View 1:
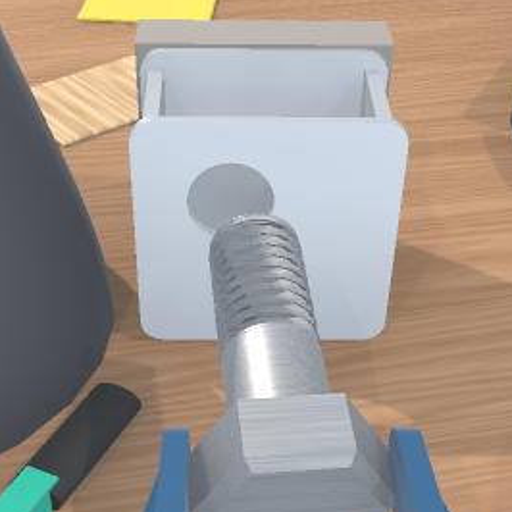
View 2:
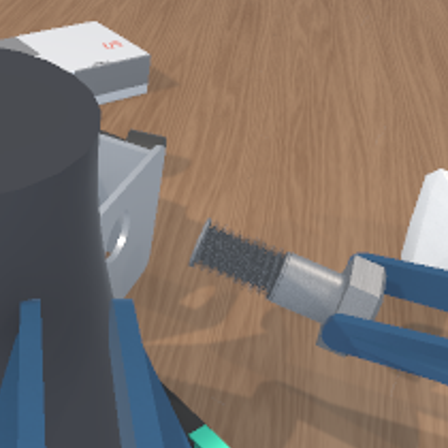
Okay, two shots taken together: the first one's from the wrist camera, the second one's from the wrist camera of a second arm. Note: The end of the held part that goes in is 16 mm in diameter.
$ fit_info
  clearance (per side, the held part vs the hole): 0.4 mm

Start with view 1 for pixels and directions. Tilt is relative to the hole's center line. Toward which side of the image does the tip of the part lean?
Left

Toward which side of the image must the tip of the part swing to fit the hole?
Right

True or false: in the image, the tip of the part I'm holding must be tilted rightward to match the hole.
True

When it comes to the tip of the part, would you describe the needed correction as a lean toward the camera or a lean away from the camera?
Away

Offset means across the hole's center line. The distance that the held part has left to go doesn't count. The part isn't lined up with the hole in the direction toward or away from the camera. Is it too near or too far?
Too near

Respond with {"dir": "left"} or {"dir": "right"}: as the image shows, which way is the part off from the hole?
{"dir": "right"}
